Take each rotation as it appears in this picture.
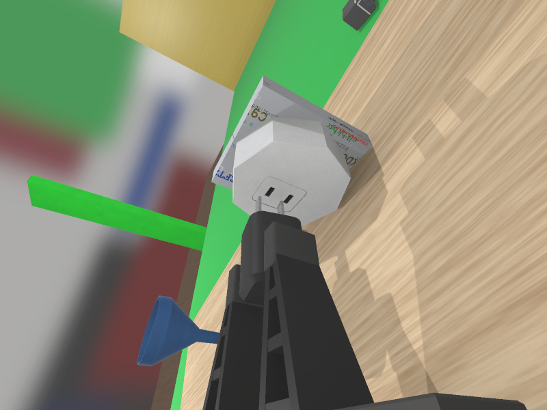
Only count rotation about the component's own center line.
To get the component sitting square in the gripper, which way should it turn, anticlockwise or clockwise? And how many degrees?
Clockwise, 11°
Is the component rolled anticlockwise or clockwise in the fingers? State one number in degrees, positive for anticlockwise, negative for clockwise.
11
